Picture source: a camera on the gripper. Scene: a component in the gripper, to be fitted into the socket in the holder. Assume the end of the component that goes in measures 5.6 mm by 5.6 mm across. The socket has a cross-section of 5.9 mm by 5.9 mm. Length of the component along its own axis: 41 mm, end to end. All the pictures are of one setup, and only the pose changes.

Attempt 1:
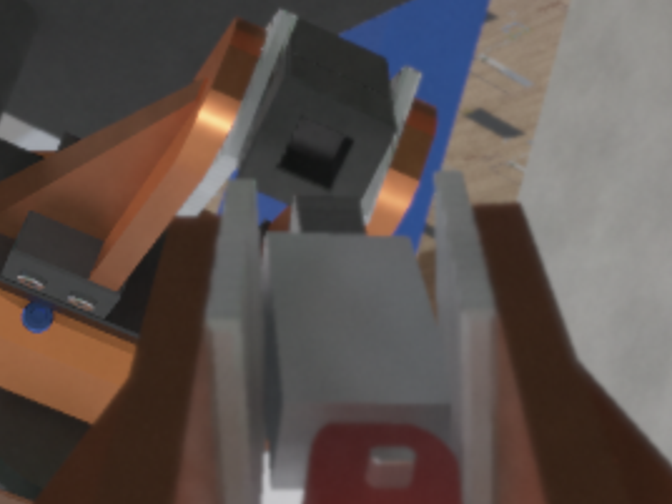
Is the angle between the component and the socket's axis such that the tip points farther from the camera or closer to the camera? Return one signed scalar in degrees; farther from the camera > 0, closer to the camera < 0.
-14
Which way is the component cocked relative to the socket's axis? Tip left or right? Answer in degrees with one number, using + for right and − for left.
-6
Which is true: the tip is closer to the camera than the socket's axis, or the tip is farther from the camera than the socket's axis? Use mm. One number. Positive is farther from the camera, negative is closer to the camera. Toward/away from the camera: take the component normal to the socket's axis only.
-3.9
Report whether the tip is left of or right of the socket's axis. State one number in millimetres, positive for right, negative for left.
0.6
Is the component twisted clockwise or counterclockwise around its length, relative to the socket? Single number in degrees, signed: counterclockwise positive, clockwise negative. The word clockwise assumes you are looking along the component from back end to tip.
19
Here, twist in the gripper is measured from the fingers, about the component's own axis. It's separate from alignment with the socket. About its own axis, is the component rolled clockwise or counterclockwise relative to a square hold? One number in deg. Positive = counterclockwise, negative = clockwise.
-10
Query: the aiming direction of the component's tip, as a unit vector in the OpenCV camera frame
[-0.12, -0.54, 0.83]

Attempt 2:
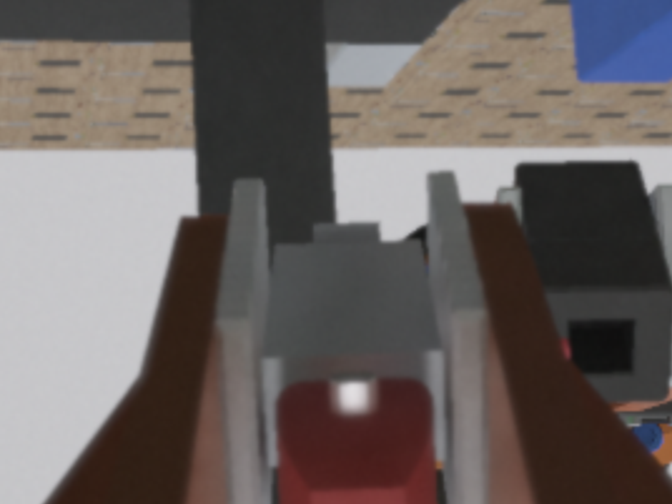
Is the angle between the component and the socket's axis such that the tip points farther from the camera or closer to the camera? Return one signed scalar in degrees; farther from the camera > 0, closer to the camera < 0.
8
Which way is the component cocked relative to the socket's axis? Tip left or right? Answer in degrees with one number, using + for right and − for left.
-3
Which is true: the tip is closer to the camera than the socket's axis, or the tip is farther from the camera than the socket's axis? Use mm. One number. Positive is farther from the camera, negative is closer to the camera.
-14.4
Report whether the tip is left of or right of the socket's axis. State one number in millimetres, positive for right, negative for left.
-21.6
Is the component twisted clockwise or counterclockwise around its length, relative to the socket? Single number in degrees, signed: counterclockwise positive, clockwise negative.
0
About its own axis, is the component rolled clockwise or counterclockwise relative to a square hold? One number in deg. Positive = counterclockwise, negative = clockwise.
0
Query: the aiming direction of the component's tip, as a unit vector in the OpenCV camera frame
[-0.01, -0.33, 0.94]

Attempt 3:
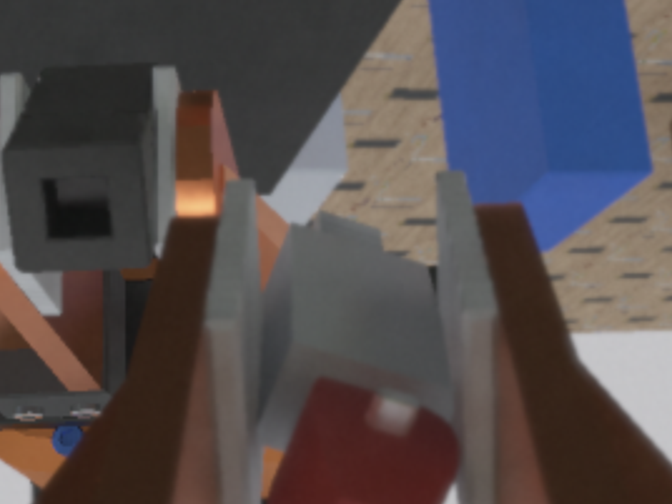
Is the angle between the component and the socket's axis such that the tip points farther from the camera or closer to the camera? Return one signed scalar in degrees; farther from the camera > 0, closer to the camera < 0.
-1
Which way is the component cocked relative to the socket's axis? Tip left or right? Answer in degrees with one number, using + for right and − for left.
-2
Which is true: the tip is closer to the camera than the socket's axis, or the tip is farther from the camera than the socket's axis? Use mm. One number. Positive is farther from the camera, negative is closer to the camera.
-5.0
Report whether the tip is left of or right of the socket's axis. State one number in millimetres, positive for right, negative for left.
23.4
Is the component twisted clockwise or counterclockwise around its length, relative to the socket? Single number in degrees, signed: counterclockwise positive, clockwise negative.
-23
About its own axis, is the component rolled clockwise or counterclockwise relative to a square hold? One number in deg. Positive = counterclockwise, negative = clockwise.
-23
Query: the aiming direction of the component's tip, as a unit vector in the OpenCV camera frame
[-0.05, -0.37, 0.93]

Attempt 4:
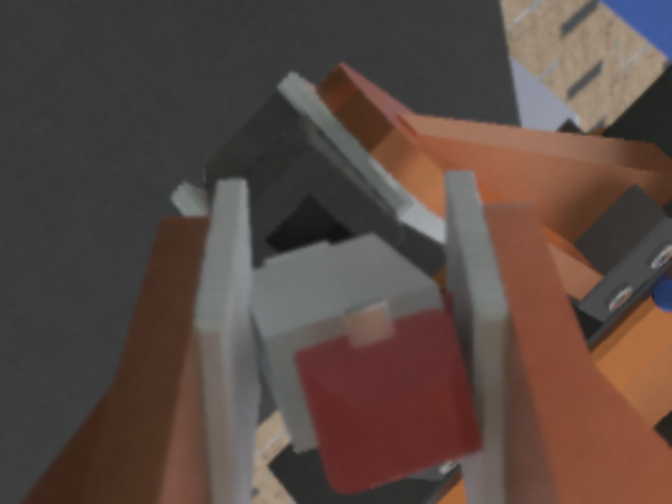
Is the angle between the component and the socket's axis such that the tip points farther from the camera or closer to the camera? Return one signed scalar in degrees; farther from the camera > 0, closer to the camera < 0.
6
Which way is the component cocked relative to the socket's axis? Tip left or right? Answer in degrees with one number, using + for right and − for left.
-6
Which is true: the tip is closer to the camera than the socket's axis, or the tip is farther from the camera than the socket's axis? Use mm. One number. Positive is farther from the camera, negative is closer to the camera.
0.7
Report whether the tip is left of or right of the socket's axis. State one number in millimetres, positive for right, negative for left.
-1.7
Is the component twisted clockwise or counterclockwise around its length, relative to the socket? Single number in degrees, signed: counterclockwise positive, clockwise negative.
-31
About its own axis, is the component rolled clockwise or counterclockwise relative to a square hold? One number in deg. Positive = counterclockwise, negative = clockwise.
13
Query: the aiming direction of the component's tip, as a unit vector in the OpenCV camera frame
[-0.18, -0.12, 0.97]

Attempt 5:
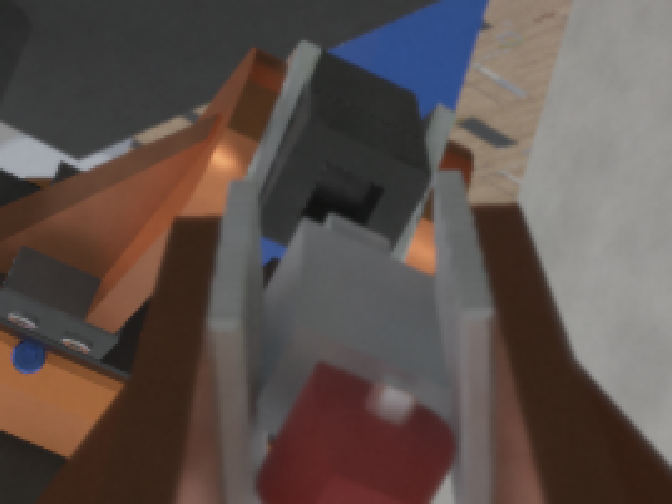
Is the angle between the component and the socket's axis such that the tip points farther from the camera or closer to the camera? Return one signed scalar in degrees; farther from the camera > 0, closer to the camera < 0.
0
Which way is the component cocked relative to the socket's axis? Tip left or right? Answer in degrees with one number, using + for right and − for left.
0
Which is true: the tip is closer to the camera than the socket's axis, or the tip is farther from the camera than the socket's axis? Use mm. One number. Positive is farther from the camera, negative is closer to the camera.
-0.1
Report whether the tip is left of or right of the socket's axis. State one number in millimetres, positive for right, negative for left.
0.1
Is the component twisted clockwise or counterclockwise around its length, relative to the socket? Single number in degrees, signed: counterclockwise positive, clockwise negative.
0
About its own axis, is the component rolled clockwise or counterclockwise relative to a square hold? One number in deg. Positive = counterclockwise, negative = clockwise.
-29
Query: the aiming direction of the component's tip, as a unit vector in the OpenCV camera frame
[-0.02, -0.32, 0.95]

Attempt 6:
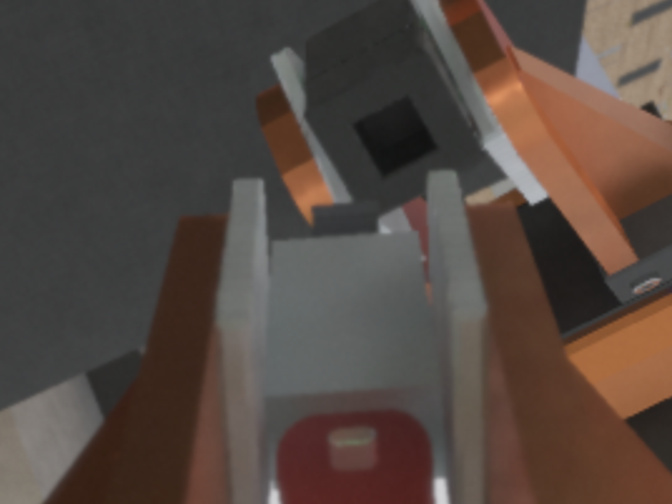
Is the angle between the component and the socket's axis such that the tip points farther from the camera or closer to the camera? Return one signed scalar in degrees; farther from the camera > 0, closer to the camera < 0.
-10
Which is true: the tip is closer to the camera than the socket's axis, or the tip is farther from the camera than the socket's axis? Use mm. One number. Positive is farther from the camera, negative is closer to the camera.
3.5
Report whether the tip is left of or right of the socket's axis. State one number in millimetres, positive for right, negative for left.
-5.0
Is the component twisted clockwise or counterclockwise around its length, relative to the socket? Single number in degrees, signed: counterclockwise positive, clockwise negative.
-25
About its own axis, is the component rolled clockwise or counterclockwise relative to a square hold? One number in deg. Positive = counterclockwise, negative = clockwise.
2
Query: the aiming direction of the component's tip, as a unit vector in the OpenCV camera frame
[-0.02, -0.48, 0.88]

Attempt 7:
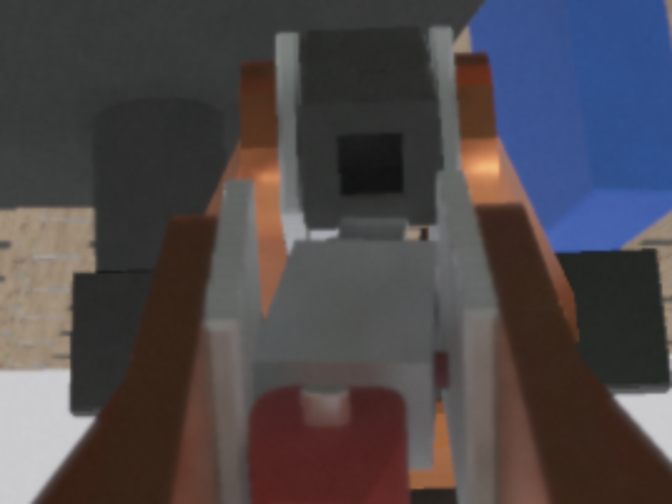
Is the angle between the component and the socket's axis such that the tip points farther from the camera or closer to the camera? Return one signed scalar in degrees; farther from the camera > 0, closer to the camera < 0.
-2
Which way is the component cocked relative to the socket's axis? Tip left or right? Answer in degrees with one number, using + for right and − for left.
7
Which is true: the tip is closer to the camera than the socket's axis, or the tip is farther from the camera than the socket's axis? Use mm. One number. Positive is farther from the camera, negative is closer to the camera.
3.2
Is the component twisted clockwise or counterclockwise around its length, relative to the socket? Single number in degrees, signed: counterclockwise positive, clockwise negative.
0
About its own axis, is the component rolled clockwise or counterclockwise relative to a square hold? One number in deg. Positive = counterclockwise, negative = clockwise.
0
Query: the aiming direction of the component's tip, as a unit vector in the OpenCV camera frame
[0.11, -0.36, 0.93]

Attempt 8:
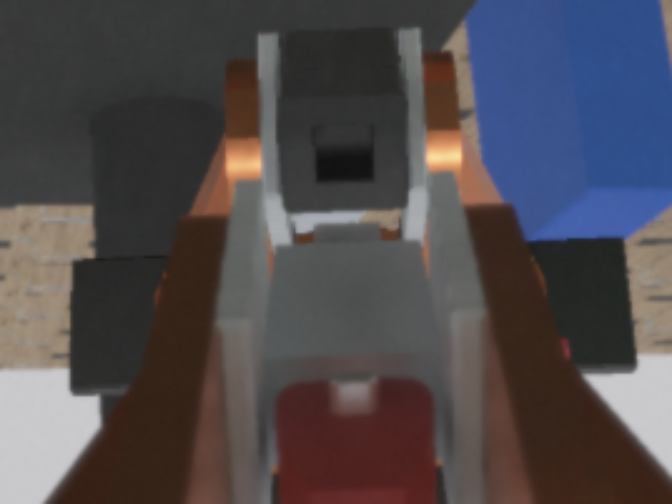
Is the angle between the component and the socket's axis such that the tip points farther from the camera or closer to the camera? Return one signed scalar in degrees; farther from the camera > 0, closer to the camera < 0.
0
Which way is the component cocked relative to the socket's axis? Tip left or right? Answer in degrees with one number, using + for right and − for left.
0
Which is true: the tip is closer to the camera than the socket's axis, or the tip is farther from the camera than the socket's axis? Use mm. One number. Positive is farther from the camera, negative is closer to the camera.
0.0
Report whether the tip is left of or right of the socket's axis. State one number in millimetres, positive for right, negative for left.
0.0
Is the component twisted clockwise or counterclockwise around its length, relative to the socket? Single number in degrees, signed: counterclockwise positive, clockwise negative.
0
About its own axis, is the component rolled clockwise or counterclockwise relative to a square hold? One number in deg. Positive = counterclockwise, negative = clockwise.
0
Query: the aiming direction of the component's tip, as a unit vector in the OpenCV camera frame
[-0.01, -0.33, 0.94]
